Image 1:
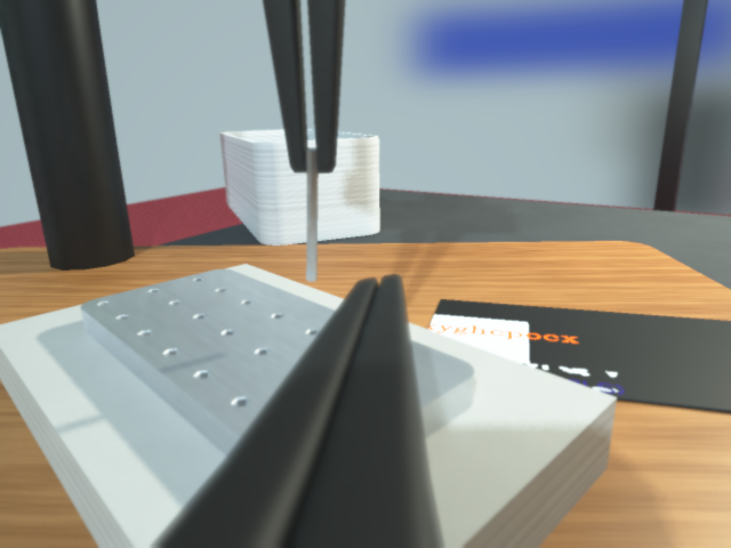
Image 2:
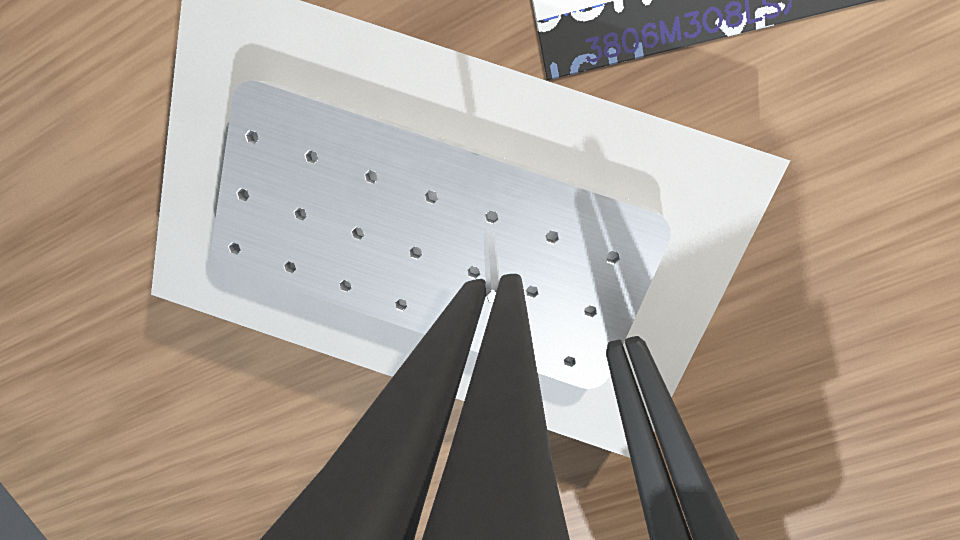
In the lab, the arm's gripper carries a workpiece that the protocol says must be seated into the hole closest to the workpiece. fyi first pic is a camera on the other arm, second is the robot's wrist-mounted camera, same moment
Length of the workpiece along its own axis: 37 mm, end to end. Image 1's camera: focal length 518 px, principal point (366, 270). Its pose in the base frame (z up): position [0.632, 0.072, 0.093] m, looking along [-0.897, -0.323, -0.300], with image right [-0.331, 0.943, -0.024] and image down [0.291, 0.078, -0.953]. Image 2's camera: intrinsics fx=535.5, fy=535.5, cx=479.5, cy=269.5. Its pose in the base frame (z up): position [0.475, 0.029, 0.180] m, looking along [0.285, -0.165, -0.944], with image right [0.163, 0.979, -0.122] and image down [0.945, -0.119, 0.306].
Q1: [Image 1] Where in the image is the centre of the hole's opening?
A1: (313, 332)
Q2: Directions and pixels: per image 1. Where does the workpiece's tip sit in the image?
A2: (311, 279)
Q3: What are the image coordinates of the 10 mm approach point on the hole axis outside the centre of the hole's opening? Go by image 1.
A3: (311, 300)
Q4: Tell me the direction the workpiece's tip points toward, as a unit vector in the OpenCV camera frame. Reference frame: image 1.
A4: [-0.05, 0.90, 0.42]
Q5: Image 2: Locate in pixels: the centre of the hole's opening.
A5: (491, 217)
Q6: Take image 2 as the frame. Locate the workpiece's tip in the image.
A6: (489, 235)
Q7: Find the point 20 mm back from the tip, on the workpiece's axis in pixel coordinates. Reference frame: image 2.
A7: (491, 264)
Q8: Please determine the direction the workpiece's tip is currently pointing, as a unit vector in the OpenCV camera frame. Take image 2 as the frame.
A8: [-0.01, -0.38, 0.92]
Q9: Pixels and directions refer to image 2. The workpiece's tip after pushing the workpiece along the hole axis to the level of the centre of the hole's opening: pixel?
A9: (495, 220)
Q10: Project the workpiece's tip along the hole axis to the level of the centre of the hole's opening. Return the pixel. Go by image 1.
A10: (314, 334)
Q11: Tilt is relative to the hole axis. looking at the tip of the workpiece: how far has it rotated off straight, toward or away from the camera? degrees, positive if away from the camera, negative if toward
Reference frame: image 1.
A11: +8°
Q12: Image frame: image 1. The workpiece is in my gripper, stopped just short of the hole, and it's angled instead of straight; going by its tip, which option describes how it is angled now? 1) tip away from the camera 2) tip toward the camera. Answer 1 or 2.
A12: 1
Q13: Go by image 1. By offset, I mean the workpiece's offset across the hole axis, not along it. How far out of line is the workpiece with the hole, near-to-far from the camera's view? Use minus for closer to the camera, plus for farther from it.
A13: -1.5 mm
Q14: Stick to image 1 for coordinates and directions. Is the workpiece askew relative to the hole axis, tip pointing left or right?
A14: left
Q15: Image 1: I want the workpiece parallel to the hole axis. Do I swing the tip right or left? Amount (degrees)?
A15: 3° right
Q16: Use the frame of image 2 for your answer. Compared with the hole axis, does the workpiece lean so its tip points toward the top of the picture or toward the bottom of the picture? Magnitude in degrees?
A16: 5° up
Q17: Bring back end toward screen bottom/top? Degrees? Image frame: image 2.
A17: Toward screen top, 5°
